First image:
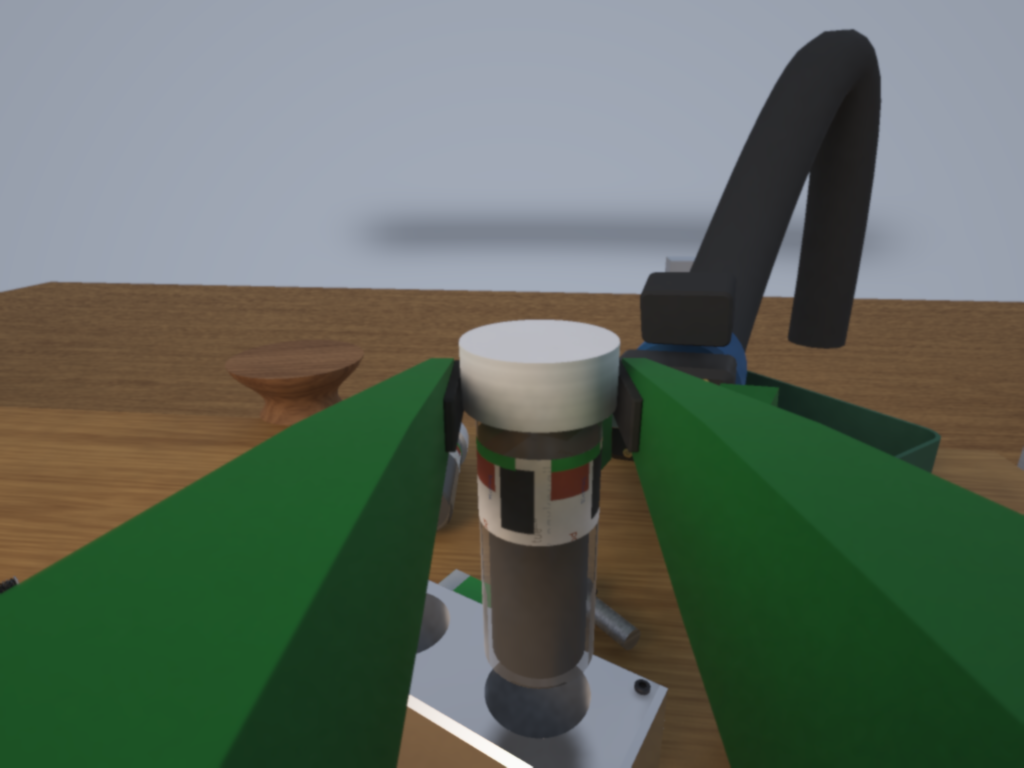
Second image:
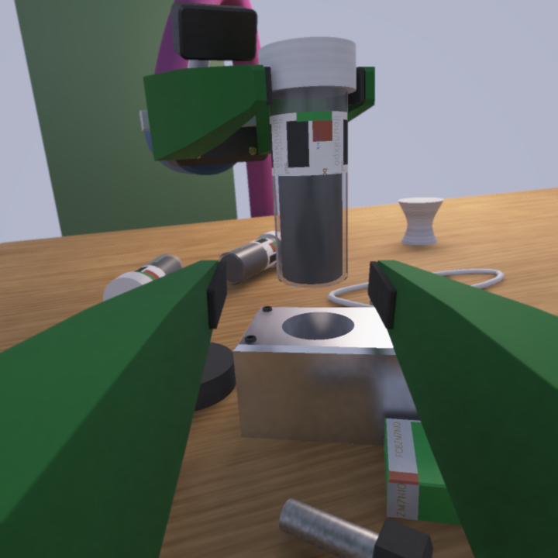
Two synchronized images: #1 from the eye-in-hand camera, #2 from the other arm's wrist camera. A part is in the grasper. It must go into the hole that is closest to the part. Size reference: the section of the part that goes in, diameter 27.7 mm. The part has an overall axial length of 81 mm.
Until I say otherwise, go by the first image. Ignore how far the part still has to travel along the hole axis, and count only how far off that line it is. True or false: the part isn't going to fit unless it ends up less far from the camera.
False
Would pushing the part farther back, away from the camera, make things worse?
No
